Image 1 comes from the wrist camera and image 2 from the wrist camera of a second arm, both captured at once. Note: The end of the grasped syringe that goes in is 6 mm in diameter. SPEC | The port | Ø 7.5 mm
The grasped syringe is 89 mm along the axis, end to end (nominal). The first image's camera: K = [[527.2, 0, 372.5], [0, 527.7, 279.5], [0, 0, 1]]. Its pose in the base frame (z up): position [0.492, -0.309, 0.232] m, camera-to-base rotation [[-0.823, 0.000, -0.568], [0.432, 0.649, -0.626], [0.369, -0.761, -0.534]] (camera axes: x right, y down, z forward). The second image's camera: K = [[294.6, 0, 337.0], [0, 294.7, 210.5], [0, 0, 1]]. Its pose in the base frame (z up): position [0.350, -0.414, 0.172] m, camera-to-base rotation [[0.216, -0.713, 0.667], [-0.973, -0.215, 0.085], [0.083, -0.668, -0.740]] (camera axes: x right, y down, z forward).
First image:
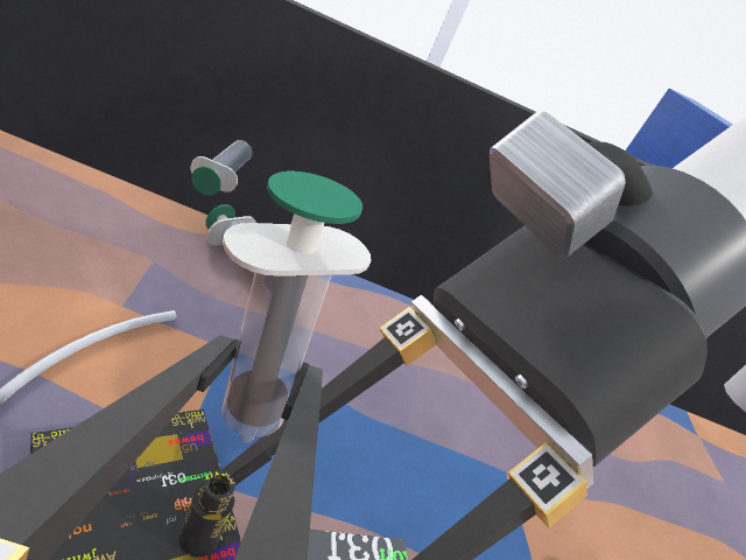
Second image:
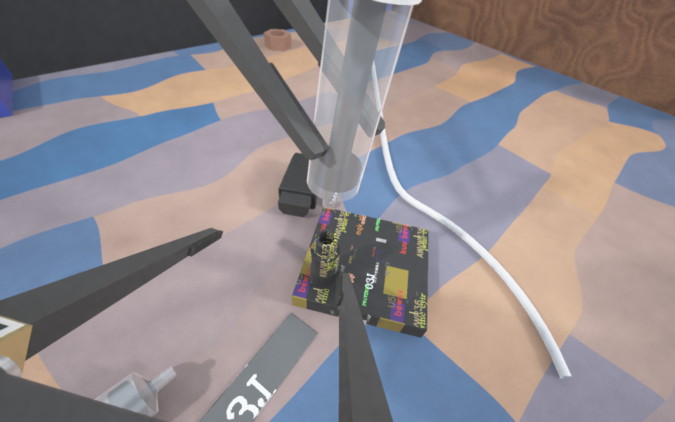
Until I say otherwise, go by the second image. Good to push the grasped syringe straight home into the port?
No. Tilt the grasped syringe's rear end 5° left, pivoting on its bottom. Move the grasped syringe 3.2 mm away from the camera. Then guide it straight in.
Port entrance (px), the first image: x=219, y=484
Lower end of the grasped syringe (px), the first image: x=246, y=437
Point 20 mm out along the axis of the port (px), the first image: x=232, y=450
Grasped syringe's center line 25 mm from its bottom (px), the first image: x=262, y=382
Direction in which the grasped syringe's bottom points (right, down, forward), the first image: [-0.31, 0.81, 0.50]
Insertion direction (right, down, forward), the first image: [-0.37, 0.76, 0.53]
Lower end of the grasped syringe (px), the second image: x=328, y=204
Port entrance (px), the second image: x=326, y=238
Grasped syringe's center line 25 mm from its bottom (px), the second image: x=339, y=153
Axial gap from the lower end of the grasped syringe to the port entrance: 26.3 mm
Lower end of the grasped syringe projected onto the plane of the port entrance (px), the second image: x=325, y=243
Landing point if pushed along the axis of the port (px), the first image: x=228, y=482
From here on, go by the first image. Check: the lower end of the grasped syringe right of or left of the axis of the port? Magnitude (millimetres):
2.5 mm right
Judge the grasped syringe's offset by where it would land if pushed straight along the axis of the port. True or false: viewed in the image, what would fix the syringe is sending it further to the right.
False
